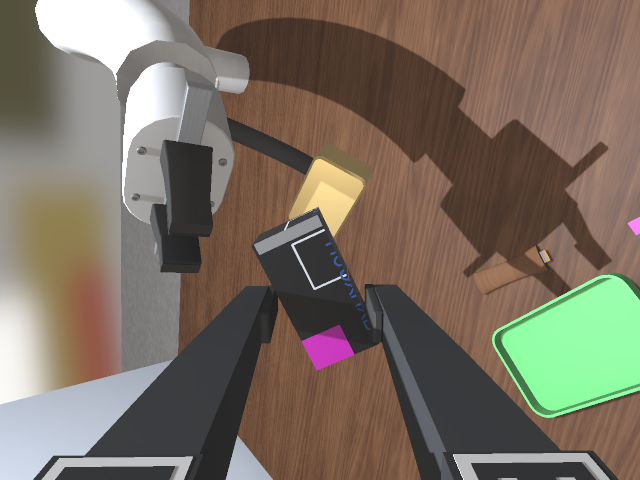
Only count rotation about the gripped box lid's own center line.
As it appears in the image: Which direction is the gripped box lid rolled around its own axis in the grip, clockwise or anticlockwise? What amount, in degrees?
24.9 deg anticlockwise
